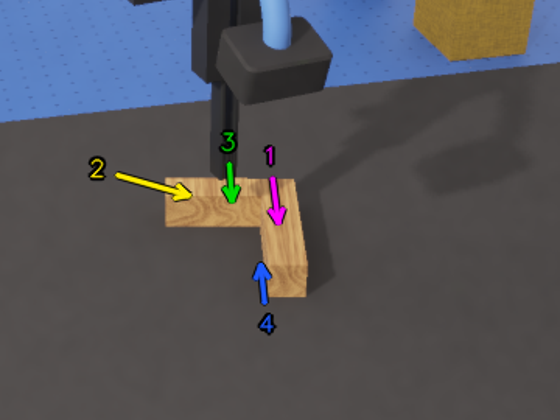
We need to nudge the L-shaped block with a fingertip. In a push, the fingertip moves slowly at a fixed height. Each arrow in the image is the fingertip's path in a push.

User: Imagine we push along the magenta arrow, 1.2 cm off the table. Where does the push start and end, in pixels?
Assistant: From [272, 178] to [278, 222]

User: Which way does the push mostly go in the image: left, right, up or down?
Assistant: down

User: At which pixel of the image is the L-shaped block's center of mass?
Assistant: [254, 222]

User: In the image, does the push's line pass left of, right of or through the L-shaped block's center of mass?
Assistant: Right of it

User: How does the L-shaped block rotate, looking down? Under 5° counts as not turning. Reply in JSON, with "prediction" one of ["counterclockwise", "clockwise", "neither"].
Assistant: {"prediction": "clockwise"}
